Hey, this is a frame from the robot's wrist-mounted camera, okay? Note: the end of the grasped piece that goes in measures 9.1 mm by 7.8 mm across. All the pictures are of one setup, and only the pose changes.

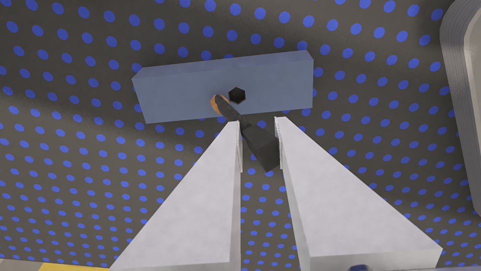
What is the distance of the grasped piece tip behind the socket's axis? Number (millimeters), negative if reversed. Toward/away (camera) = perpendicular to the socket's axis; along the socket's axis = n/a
3.8

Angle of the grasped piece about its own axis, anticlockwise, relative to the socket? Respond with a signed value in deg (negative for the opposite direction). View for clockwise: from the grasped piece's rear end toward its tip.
14
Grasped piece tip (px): (217, 101)

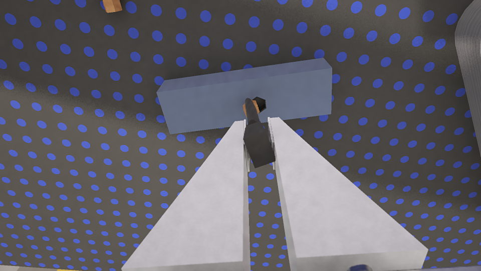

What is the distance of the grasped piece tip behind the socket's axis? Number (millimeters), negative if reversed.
0.0

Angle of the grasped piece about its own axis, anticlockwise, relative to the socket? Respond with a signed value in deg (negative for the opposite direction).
12
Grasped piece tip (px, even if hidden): (250, 106)
